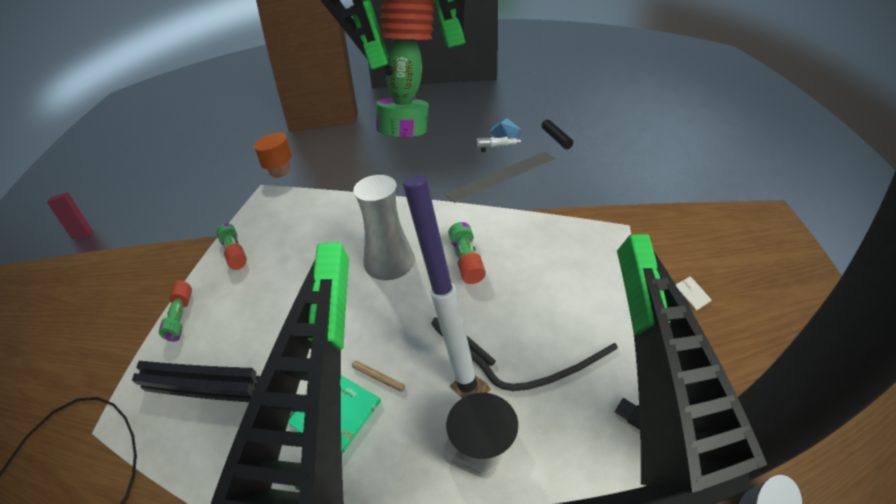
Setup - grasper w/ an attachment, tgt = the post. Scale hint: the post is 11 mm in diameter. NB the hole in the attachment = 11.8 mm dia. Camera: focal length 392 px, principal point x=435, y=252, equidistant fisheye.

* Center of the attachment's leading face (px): x=401, y=129
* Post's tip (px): x=414, y=180
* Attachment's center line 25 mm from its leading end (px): x=404, y=72
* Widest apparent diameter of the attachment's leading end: 50 px
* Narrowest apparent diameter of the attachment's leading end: 15 px
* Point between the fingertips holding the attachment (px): x=417, y=54
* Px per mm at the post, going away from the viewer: 0.9
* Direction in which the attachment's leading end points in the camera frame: [-0.07, 0.82, 0.57]
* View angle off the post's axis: 65 degrees
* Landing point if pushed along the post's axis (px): x=413, y=176
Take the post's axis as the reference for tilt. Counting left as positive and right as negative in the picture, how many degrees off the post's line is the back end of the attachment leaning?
-16°
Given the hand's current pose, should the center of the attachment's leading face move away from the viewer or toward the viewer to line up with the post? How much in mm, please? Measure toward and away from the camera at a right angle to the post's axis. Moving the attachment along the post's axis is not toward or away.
4.1 mm toward
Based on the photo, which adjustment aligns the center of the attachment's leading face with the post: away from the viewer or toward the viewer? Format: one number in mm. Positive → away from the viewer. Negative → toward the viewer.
-4.1
